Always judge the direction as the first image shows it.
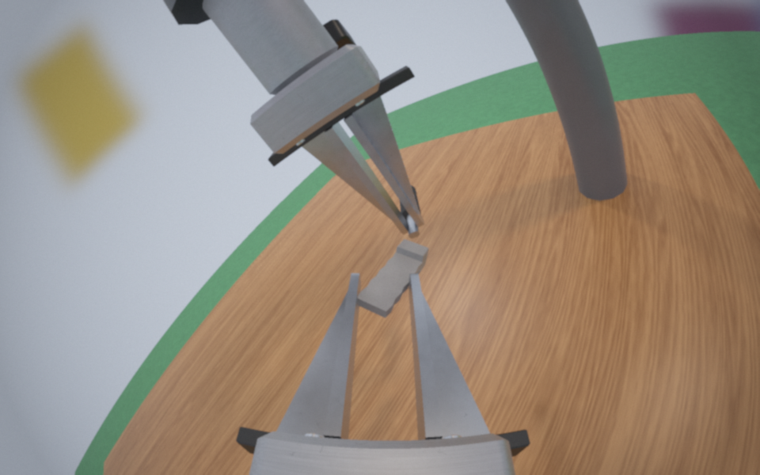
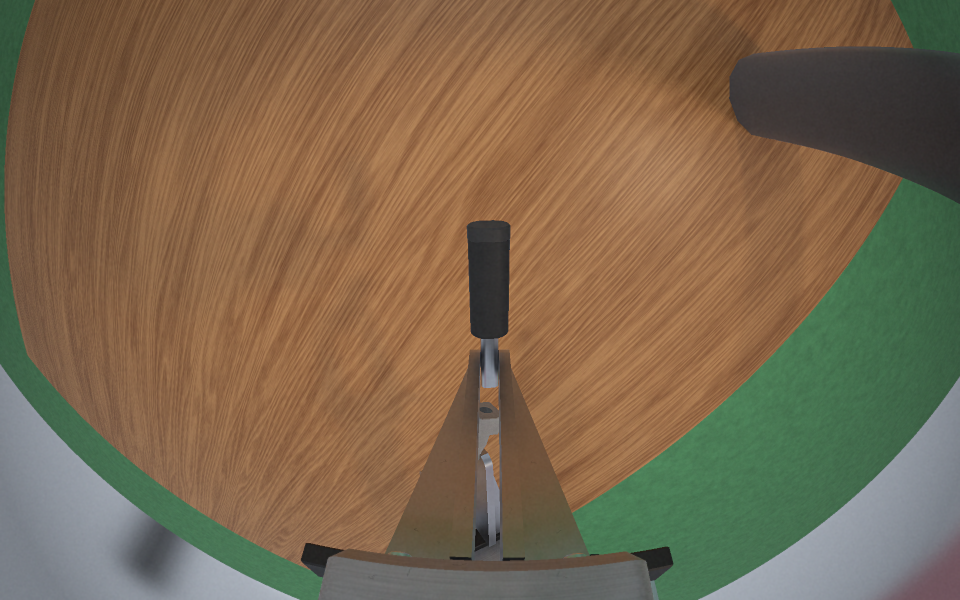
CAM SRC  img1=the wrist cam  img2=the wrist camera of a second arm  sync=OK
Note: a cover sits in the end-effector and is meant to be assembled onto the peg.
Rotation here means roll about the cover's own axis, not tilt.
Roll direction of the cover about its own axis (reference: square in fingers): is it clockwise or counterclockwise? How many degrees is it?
Clockwise, 6 degrees
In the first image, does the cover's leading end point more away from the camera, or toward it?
Away
